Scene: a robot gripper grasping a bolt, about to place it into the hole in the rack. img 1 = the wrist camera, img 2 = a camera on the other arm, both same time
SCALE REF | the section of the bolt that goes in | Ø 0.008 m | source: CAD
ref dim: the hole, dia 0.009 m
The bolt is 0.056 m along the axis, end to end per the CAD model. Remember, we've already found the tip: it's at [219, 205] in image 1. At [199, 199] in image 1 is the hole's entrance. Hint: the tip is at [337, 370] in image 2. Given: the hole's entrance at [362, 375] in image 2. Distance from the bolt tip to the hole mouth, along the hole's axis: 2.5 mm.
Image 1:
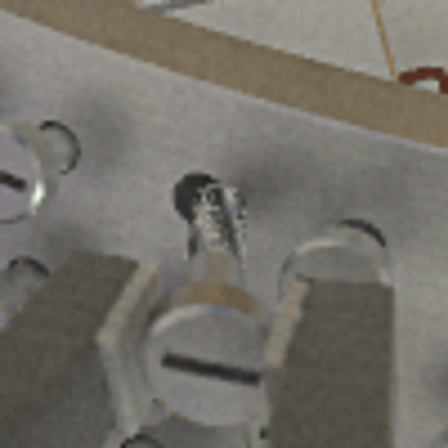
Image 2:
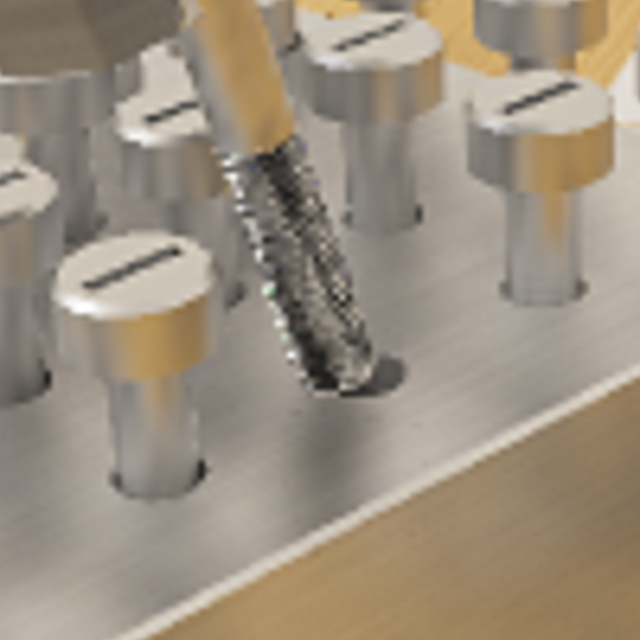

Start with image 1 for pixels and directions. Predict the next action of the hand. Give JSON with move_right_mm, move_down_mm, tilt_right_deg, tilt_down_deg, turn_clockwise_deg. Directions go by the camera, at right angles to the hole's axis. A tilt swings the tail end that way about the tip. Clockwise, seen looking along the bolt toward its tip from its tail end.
{"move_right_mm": -3.9, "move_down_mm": 0.0, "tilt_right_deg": -14, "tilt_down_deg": -4, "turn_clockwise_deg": 0}
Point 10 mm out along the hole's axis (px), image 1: [180, 215]
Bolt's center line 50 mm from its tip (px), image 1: [212, 347]
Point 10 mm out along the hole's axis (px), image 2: [356, 285]
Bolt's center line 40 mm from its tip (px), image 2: [219, 28]
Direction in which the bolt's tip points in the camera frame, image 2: [0.25, 0.64, 0.73]
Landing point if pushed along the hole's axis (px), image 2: [338, 392]
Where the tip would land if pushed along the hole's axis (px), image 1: [223, 201]
